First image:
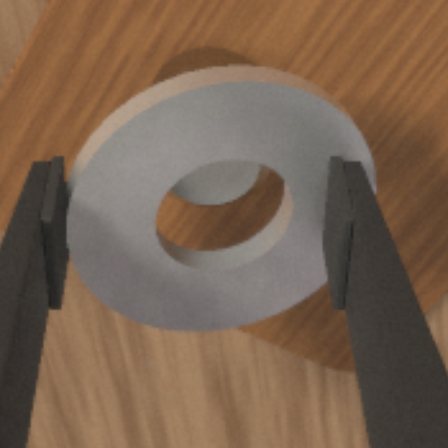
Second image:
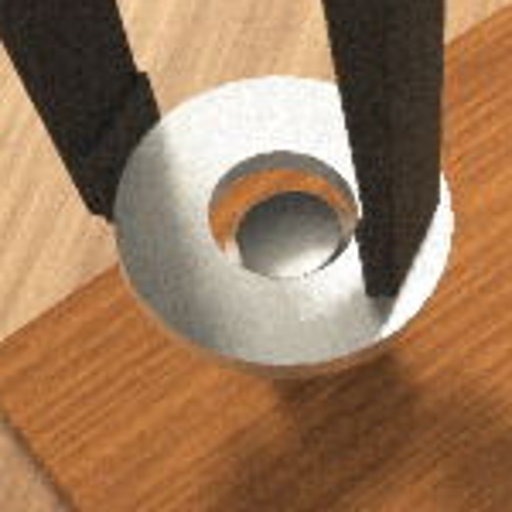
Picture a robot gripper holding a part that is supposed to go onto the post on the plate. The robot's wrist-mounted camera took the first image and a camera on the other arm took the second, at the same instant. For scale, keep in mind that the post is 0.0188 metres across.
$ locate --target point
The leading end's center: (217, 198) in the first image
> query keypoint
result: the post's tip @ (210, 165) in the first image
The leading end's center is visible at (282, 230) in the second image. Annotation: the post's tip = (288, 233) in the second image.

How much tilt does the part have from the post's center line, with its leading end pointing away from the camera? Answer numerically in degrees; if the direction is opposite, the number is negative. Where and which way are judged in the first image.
-1.2
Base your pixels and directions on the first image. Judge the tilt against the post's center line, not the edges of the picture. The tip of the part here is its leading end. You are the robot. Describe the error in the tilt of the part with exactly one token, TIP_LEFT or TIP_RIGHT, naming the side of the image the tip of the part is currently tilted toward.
TIP_LEFT
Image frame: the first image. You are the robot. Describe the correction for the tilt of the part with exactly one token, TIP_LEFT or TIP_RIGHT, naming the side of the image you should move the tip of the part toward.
TIP_RIGHT
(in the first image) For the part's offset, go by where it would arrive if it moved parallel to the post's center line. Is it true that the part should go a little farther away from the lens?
No
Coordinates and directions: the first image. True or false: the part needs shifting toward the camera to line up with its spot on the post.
True
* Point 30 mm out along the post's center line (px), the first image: (214, 306)
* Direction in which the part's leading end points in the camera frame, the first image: [-0.20, -0.56, 0.80]
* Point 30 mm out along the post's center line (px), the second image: (251, 88)
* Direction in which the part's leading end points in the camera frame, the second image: [-0.16, 0.54, 0.83]
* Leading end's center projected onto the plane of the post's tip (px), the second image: (287, 250)
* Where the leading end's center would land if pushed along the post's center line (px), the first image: (217, 179)
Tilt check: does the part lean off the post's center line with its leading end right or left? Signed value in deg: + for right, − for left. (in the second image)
-8.7
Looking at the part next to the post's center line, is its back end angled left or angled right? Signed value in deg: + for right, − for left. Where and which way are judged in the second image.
8.7
